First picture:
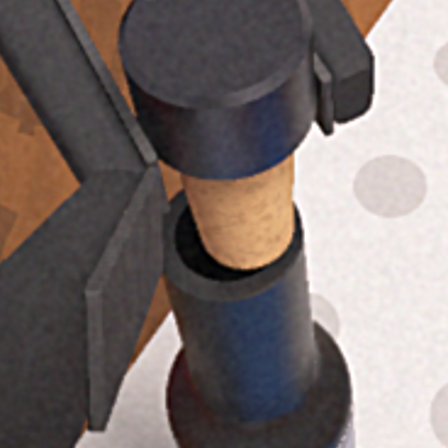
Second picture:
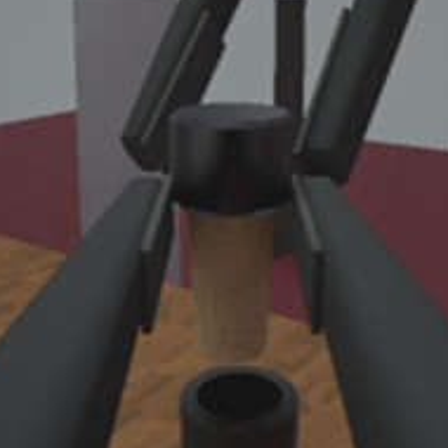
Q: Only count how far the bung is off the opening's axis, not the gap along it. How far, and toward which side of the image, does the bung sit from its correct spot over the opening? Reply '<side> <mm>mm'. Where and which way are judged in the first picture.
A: right 2.7mm

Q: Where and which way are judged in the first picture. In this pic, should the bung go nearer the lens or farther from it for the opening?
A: Farther

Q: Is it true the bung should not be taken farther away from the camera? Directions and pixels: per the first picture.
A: No
